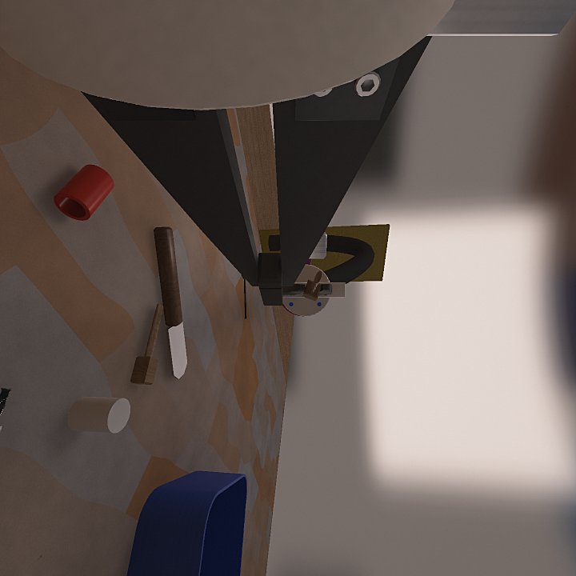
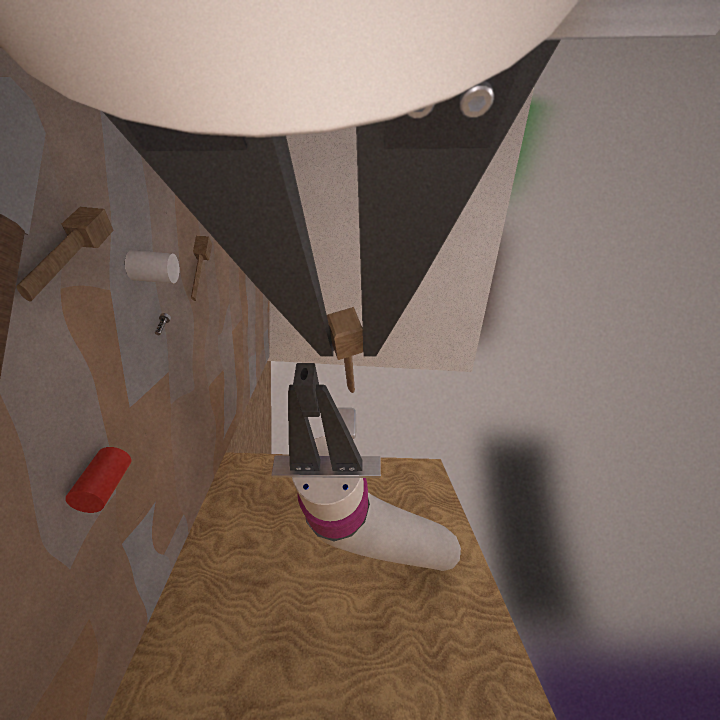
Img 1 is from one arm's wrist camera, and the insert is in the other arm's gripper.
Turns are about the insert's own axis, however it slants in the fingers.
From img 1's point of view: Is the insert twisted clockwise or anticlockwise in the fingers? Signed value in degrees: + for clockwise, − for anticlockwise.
20
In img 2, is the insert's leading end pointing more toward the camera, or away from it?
away
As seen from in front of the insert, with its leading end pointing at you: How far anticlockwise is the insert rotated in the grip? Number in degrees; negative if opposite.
-20
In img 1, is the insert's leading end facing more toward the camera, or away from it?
toward
